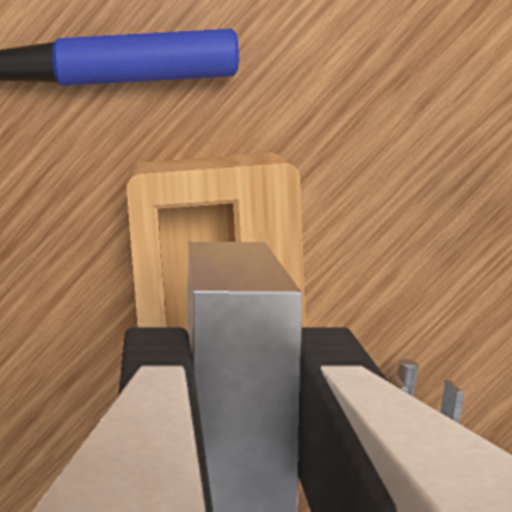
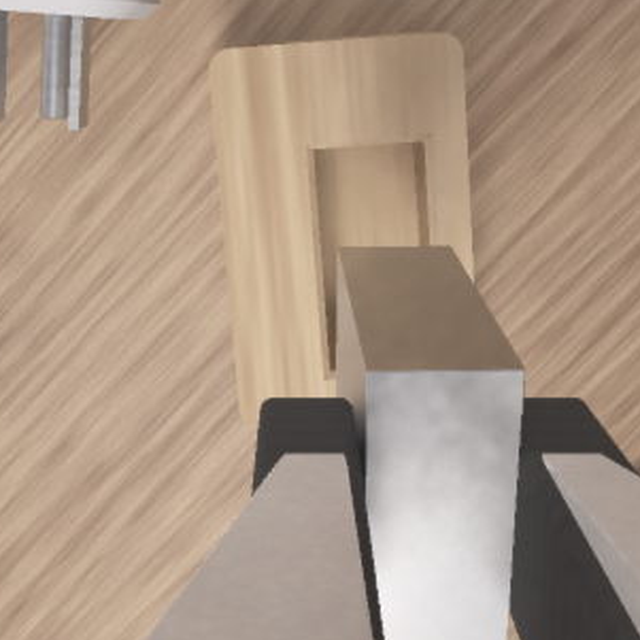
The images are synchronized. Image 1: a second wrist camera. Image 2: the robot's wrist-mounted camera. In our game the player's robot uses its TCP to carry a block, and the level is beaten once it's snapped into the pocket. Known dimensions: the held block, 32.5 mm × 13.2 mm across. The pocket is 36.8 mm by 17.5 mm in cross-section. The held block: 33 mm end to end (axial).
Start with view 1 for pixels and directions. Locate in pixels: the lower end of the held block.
[225, 334]

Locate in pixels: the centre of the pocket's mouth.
[200, 284]

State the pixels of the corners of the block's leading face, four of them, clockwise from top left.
[187, 241], [264, 241], [262, 425], [186, 424]

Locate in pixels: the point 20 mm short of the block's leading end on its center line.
[236, 380]

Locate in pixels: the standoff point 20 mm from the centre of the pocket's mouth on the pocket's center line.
[207, 317]

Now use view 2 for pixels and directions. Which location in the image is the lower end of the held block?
[390, 374]

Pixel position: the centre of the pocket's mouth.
[376, 260]

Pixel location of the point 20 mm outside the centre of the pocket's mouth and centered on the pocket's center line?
[388, 296]

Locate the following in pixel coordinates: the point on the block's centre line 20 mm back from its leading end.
[416, 464]

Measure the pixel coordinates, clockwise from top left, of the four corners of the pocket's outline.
[313, 150], [425, 141], [437, 365], [330, 373]

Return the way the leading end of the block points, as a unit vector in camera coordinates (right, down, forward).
[-0.03, -0.24, 0.97]

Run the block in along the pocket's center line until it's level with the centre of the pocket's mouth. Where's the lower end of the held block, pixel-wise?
[367, 285]

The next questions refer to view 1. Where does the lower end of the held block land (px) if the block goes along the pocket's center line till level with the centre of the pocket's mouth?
[206, 267]

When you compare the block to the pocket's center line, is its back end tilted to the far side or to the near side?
Near side

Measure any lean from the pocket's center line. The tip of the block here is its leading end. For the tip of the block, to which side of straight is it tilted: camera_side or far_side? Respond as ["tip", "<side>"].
["tip", "far_side"]

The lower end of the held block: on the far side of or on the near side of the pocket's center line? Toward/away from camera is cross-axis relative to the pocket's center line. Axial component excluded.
Near side

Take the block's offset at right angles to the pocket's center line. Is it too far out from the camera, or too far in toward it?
Too far in toward the camera, 3.7 mm.

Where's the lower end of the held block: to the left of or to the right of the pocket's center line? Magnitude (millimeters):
2.4 mm right

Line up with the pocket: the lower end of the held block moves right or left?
Left

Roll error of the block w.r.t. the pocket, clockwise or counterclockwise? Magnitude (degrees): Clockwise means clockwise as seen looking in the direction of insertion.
4 degrees clockwise
